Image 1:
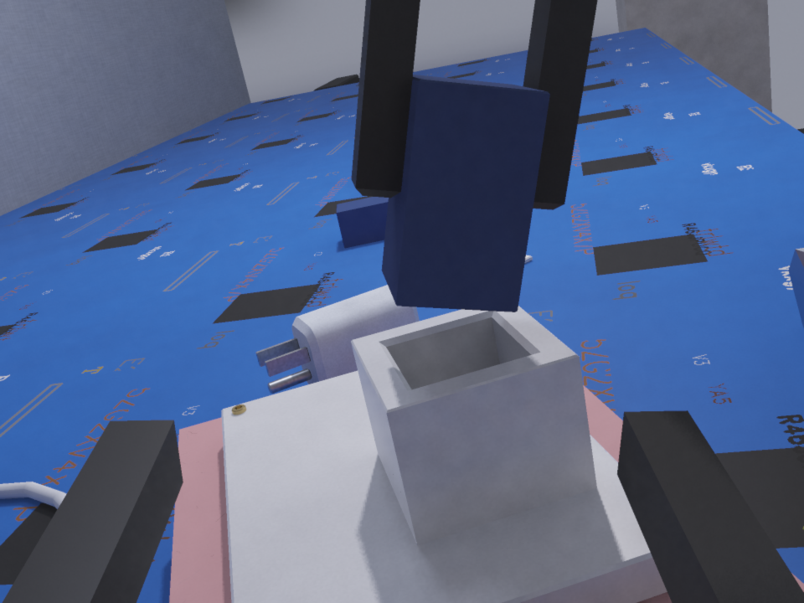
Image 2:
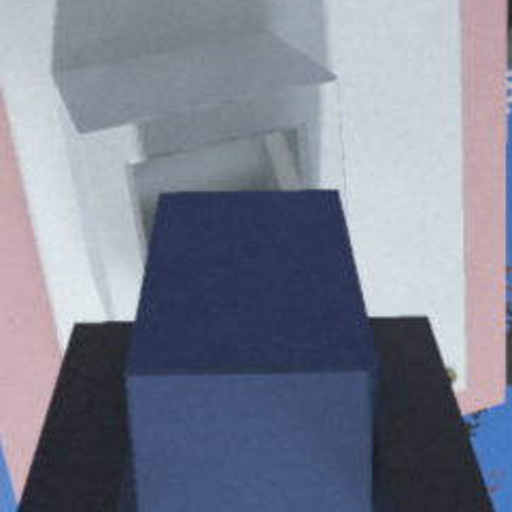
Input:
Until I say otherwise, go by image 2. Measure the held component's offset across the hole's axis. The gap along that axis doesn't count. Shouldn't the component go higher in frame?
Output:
Yes
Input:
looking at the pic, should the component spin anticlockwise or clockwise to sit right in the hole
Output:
anticlockwise
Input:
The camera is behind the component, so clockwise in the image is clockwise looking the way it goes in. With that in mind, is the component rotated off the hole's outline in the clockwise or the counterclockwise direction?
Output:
It's rotated off in the clockwise direction.
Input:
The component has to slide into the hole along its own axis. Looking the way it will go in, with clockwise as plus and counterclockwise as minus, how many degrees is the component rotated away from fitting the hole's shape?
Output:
+5.4°
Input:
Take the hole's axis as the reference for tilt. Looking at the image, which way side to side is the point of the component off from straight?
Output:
Right
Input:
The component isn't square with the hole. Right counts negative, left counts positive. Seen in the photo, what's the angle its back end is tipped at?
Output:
17.3°
